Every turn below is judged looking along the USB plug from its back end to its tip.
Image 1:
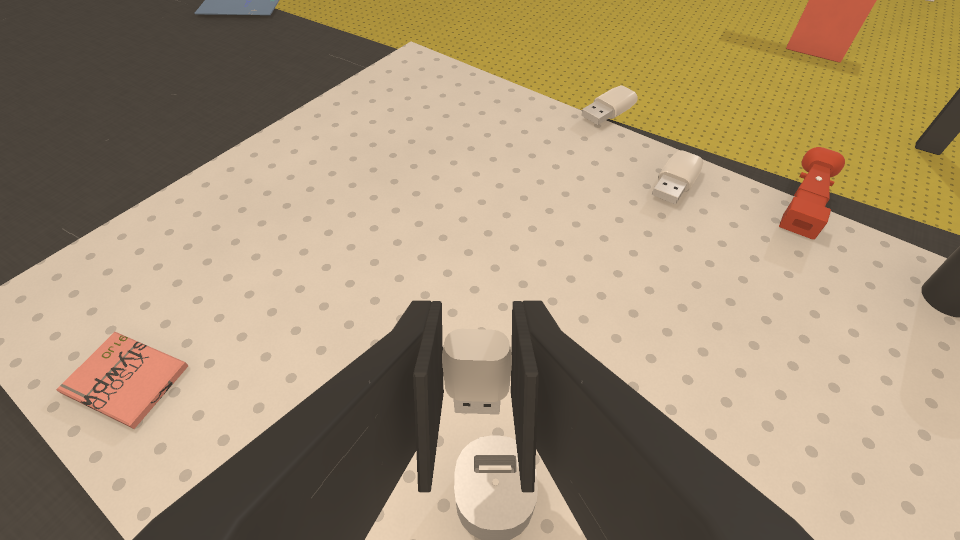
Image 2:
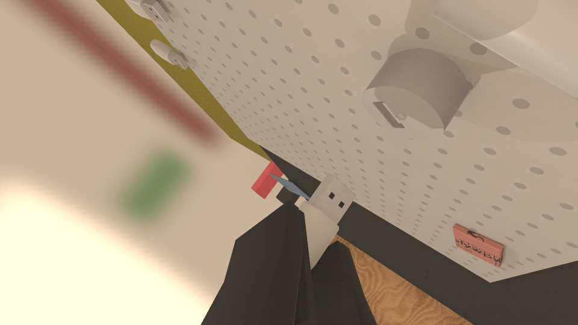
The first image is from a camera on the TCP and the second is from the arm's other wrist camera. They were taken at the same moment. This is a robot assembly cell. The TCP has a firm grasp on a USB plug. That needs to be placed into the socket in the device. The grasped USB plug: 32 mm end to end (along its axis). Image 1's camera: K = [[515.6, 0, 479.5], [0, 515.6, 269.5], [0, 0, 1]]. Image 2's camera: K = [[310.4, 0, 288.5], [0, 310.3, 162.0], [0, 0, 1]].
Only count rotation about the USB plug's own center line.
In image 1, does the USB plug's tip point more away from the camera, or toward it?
away

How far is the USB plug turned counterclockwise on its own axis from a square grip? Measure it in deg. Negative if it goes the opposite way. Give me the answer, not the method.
-2

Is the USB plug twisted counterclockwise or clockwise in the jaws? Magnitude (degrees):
clockwise, 2 degrees
